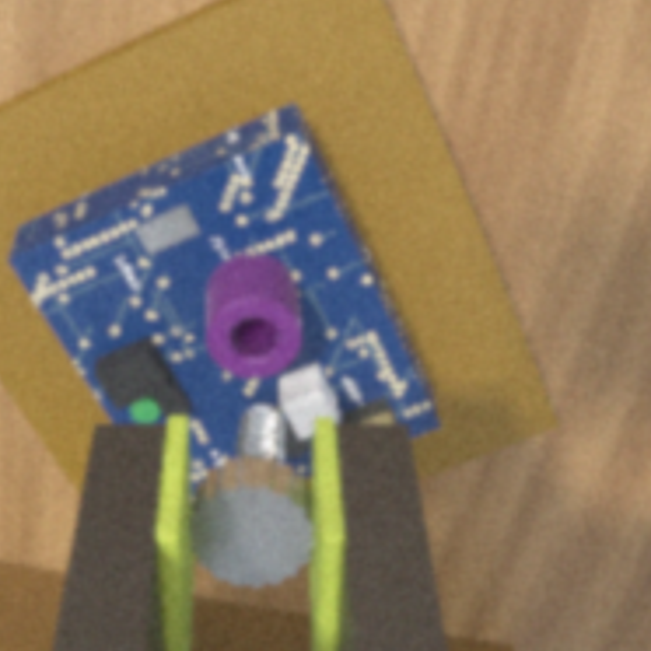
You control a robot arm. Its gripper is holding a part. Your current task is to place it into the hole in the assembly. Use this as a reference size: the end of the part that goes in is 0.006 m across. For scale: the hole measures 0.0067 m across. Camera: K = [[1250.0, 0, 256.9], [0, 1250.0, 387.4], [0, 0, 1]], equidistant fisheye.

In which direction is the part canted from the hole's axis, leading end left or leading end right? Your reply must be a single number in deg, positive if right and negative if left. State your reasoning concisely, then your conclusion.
Leading end at [262, 424]
20 mm back along its center line: [252, 517]
If it were straight, that would be at [267, 527]
The difference has a component of 14.2 px left
At about 8.72 px/mm, that's 14.2 / 8.72 = 1.6 mm
Its tail end leans asin(1.6 / 20) = 5° that way, so its leading end points right
So: 5
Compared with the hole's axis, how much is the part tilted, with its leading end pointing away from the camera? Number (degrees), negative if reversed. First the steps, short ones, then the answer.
Leading end at [262, 424]
20 mm back along its center line: [252, 517]
If it were straight, that would be at [267, 527]
The difference has a component of 9.1 px closer to the camera
At about 6.62 px/mm, that's 9.1 / 6.62 = 1.4 mm
Its tail end leans asin(1.4 / 20) = 4° that way, so its leading end points farther from the camera
So: 4
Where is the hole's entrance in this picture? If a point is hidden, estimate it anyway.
[254, 340]
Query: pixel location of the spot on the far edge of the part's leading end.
[263, 443]
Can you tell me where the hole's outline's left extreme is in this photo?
[230, 341]
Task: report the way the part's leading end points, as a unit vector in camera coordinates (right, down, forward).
[0.06, -0.51, 0.86]
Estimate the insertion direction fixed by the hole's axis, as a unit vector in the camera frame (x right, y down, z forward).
[-0.02, -0.56, 0.83]
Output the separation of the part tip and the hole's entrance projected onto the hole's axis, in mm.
20.1 mm
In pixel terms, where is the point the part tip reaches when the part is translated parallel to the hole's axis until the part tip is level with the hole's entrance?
[258, 340]
